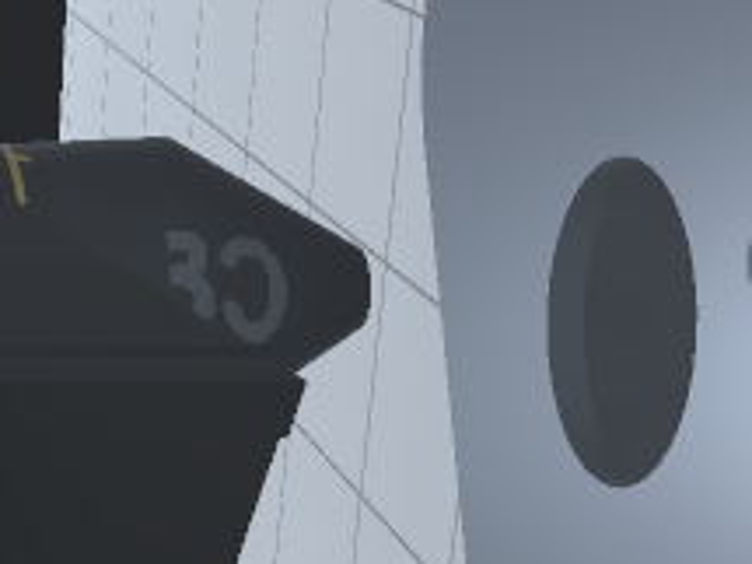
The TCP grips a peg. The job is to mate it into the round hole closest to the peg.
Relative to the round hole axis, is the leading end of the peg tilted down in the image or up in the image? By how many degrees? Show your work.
Leading end at (358, 287)
10 mm back along its center line: (184, 295)
If it were straight, that would be at (186, 291)
The difference has a component of 4.6 px down in the image
At about 17.41 px/mm, that's 4.6 / 17.41 = 0.3 mm
Its rear end leans asin(0.3 / 10) = 2° that way, so its leading end points up in the image
=> 2° up
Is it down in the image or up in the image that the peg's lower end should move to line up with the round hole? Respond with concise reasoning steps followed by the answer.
Leading end at (358, 287), round hole at (616, 322)
Gap along the axis ≈ 14.3 mm
Pushed straight in, it lands at (604, 282)
Its miss has a component of 40.6 px up in the image
Scale that way ≈ 17.46 px/mm
Offset = 40.6 / 17.46 = 2.3 mm
=> Down
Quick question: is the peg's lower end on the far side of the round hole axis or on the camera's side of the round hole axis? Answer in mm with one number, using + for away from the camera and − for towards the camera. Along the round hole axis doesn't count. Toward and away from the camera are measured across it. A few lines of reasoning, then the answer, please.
Leading end at (358, 287), round hole at (616, 322)
Gap along the axis ≈ 14.3 mm
Pushed straight in, it lands at (604, 282)
Its miss has a component of 12.3 px away from the camera
Scale that way ≈ 7.82 px/mm
Offset = 12.3 / 7.82 = 1.6 mm
=> 1.6
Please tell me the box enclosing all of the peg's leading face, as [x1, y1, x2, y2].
[345, 247, 371, 327]
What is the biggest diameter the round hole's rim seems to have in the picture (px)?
332
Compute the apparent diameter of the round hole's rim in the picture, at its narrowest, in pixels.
149
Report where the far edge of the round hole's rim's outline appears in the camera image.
(546, 322)
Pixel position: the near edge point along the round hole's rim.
(696, 322)
